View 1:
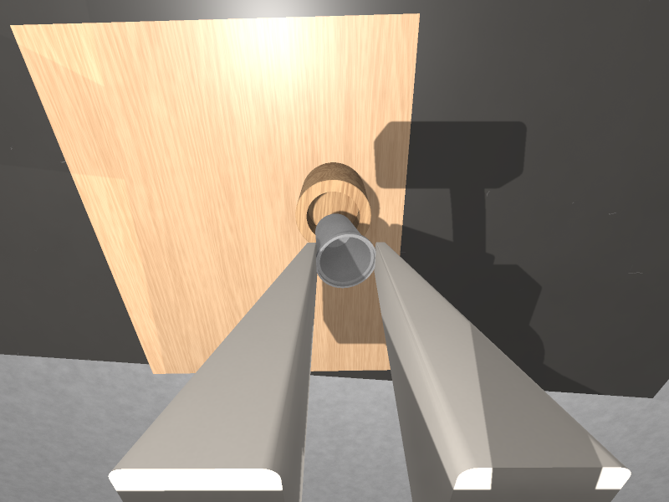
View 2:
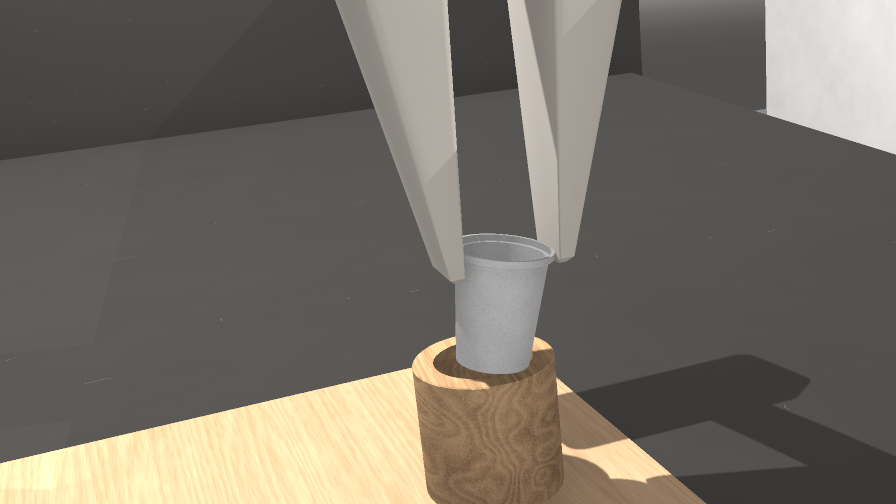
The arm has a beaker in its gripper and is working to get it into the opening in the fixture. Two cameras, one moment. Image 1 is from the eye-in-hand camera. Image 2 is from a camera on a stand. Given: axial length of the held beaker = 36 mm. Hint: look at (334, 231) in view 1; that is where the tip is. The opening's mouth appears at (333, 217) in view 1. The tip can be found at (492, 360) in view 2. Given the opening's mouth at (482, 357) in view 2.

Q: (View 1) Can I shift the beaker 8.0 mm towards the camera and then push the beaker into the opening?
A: No. Swing the beaker's tail end 10° left, pivoting on its tip. Then make that move, and slide it straight in.
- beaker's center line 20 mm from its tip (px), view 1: (340, 247)
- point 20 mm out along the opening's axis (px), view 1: (333, 231)
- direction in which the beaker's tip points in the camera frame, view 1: [-0.17, -0.48, 0.86]
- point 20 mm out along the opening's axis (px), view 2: (476, 298)
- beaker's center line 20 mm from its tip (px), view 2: (498, 298)
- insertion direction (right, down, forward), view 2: [0.10, 0.95, 0.30]
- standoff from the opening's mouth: 2.1 mm
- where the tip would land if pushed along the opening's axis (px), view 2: (493, 366)
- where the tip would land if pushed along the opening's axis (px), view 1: (334, 229)
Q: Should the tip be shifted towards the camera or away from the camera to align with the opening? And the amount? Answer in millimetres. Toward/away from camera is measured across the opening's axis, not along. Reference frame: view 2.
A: 7.4 mm away
